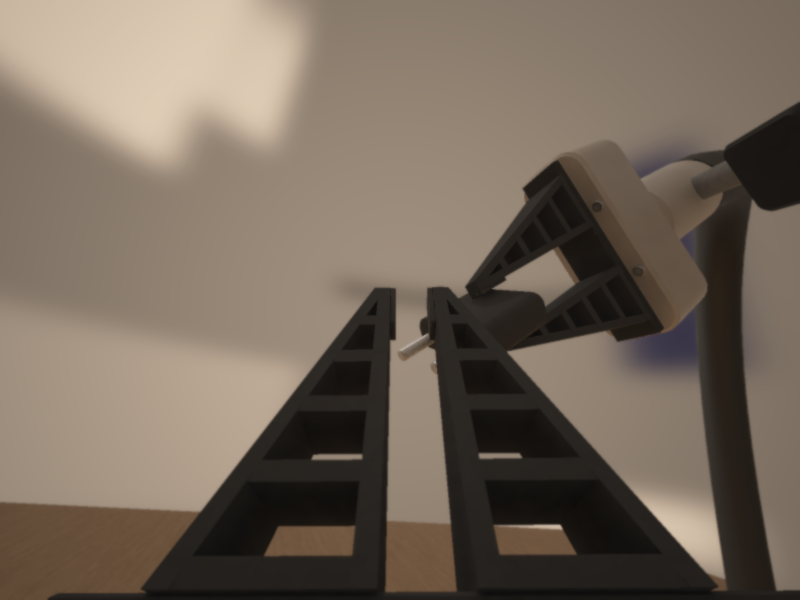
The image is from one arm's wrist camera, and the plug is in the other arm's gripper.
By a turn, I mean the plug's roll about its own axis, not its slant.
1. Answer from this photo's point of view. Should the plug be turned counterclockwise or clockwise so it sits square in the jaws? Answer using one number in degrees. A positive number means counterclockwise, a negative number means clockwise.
25

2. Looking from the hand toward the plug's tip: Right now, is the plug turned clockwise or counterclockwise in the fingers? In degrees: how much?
25° counterclockwise

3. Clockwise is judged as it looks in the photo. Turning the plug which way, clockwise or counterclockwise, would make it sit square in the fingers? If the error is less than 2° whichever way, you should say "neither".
Counterclockwise

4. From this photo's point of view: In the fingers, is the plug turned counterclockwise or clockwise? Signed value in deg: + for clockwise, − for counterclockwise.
25
